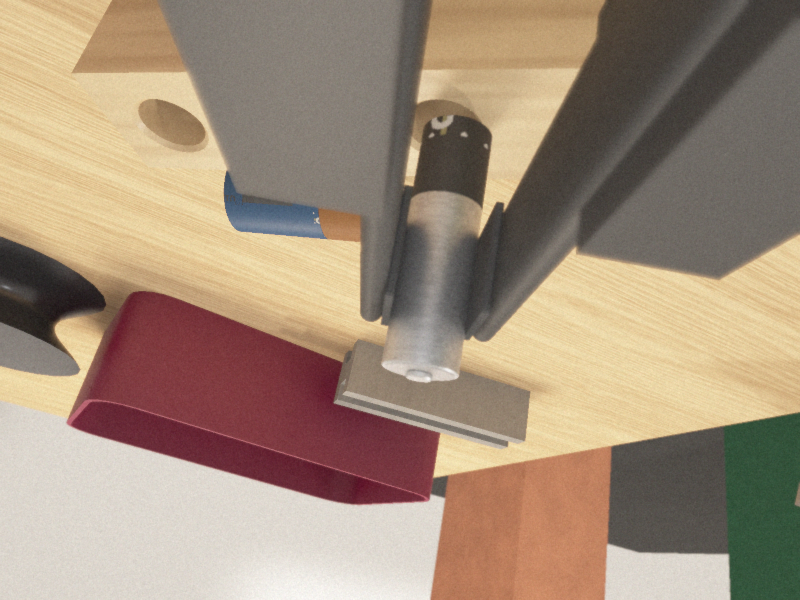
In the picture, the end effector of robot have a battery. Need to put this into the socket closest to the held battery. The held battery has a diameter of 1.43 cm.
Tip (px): [457, 133]
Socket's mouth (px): [441, 130]
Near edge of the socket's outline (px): [446, 104]
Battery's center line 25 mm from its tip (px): [439, 246]
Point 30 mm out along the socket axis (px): [417, 250]
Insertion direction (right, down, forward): [0.18, -0.88, 0.43]
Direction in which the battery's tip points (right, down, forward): [0.17, -0.94, 0.28]
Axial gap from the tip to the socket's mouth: 3.3 mm
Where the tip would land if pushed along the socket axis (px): [460, 121]
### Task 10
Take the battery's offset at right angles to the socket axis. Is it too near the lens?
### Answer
Yes
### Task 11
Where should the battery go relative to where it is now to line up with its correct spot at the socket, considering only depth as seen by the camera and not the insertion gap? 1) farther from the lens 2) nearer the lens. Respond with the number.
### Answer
1
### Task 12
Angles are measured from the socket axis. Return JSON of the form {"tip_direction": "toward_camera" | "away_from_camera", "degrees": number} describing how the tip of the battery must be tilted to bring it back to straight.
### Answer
{"tip_direction": "away_from_camera", "degrees": 9.1}
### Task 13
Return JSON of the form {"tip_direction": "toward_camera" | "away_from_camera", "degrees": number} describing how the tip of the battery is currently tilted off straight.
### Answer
{"tip_direction": "toward_camera", "degrees": 9.1}
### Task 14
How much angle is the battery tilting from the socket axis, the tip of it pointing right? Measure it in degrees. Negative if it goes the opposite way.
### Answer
-1.4
